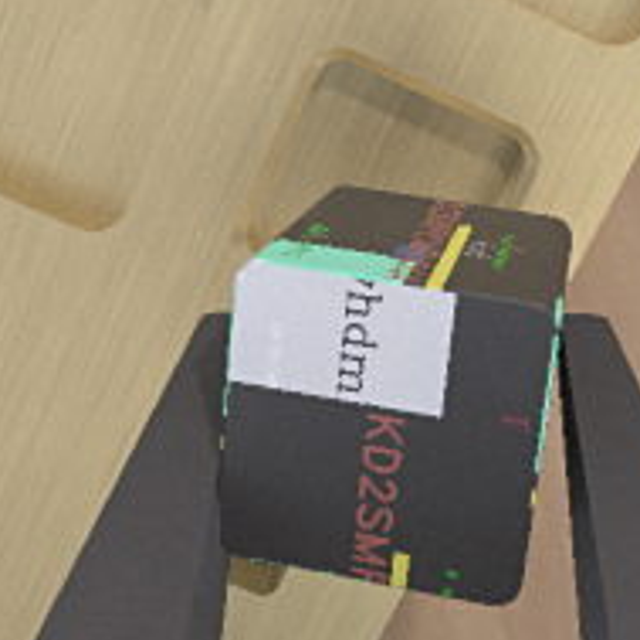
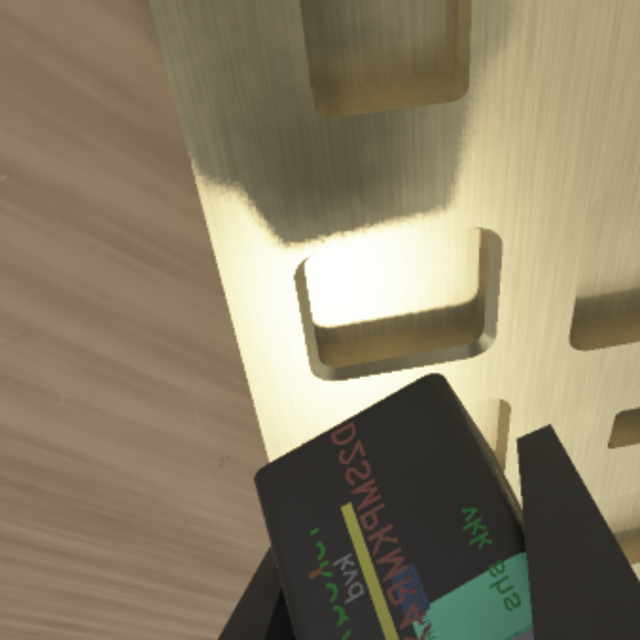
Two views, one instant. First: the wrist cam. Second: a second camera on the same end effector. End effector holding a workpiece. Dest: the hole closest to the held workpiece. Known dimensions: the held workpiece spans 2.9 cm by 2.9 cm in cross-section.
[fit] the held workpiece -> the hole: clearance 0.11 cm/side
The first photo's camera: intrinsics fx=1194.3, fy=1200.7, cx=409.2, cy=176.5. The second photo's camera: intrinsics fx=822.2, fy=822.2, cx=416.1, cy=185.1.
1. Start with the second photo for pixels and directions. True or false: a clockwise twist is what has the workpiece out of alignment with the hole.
False

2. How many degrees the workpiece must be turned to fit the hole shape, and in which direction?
19° clockwise

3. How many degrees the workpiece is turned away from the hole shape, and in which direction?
19° counterclockwise

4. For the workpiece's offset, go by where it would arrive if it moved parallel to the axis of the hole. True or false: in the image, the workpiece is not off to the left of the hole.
False

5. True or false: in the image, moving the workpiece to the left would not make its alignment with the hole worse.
False

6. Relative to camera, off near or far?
Near

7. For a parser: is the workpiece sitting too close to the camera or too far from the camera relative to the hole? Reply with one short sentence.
It is too close to the camera.

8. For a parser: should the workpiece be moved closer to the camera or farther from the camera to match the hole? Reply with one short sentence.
It should be moved farther from the camera.

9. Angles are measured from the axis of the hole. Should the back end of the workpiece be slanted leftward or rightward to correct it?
It should be slanted leftward.

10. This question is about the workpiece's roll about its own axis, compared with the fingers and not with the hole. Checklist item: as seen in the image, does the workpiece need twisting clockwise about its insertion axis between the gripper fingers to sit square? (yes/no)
No

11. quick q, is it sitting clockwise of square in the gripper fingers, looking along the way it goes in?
yes

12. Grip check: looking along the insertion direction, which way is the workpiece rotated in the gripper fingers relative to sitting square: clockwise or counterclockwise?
Clockwise
